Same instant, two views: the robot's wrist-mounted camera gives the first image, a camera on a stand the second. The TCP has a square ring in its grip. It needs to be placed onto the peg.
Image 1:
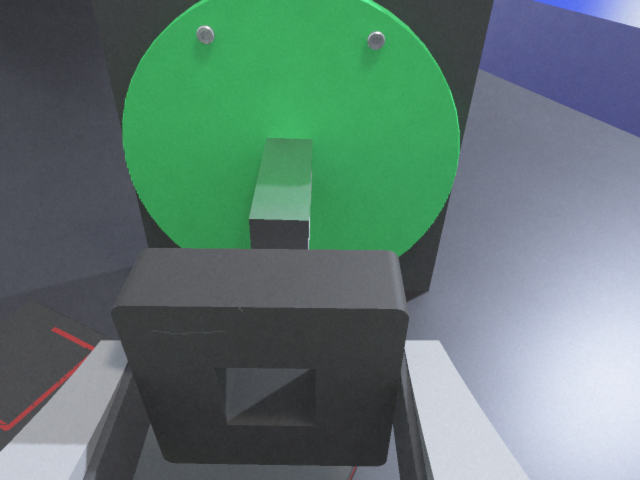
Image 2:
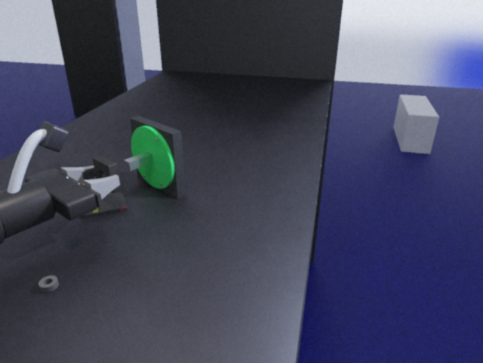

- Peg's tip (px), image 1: (279, 243)
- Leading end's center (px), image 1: (275, 336)
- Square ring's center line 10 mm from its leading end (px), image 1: (270, 376)
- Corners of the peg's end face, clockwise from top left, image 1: (248, 218), (309, 220), (308, 266), (252, 265)
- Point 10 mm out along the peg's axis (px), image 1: (276, 268)
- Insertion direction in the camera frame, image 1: [0.01, -0.60, 0.80]
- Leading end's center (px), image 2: (111, 172)
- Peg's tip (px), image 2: (127, 165)
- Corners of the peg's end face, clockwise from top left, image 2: (123, 160), (129, 162), (130, 170), (125, 168)
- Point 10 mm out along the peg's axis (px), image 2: (121, 167)
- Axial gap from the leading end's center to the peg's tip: 30.5 mm
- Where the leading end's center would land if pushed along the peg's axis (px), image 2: (127, 166)
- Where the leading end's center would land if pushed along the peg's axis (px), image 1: (284, 247)
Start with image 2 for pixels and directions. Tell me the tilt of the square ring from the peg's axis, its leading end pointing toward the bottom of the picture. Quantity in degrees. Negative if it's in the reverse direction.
0
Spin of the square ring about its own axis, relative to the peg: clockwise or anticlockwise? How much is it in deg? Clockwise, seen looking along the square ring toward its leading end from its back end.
Anticlockwise, 2°
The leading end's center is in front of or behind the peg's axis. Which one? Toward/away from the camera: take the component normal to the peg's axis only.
In front
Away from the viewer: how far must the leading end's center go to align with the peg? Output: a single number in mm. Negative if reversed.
0.6
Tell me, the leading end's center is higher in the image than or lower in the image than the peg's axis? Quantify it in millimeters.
Lower, 1.7 mm
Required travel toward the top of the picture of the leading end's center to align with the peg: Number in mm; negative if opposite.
1.7
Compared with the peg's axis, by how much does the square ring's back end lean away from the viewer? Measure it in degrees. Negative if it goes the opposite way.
1
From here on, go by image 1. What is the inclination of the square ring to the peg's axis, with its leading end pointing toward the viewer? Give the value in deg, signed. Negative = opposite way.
0
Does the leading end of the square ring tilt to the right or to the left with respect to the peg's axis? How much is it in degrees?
Right, 1°
